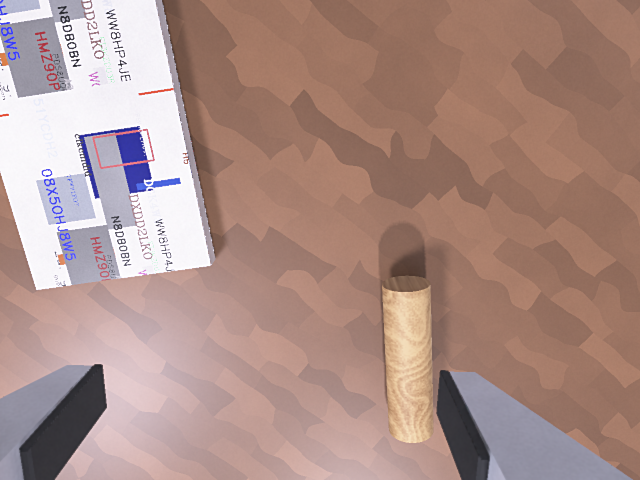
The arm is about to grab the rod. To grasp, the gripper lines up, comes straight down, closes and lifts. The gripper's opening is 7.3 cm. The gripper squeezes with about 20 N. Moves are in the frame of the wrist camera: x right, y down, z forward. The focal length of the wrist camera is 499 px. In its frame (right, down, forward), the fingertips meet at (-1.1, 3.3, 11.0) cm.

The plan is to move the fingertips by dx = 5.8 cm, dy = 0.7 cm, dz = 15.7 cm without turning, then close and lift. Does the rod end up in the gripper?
Yes
